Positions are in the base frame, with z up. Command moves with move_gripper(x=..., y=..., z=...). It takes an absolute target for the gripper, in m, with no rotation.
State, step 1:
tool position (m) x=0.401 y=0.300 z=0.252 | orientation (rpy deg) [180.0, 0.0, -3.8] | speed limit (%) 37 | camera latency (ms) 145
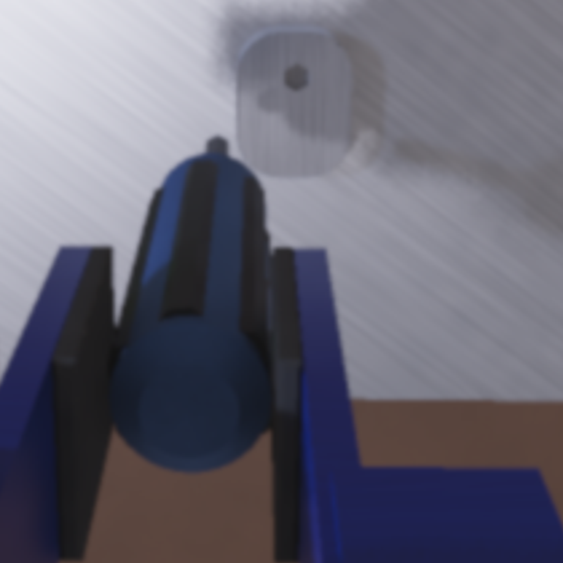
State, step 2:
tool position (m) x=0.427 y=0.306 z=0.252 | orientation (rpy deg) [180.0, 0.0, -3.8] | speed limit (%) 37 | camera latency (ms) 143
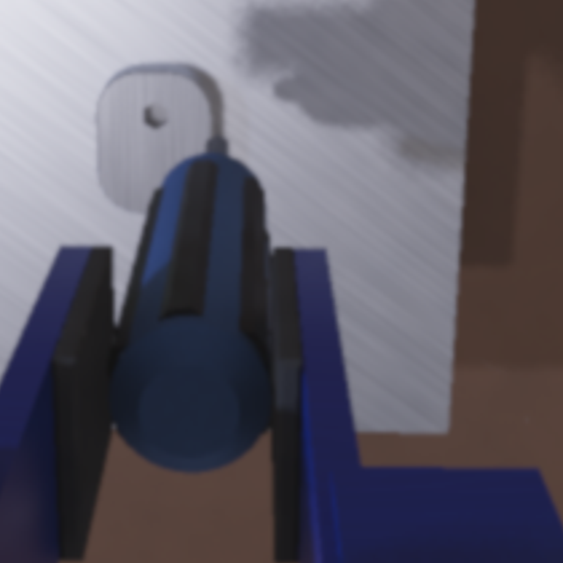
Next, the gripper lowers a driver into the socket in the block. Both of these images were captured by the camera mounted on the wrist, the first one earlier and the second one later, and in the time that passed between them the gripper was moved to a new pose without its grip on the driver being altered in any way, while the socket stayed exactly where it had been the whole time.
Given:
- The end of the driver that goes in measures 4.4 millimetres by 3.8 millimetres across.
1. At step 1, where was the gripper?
x=0.401 y=0.300 z=0.252

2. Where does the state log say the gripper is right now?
x=0.427 y=0.306 z=0.252

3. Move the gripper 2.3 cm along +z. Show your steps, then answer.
Now at x=0.427 y=0.306 z=0.252
Move by x=0.000 y=0.000 z=0.023
x: 0.427 + 0.000 = 0.427
y: 0.306 + 0.000 = 0.306
z: 0.252 + 0.023 = 0.275
Answer: move_gripper(x=0.427, y=0.306, z=0.275)

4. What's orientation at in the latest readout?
[180.0, 0.0, -3.8]
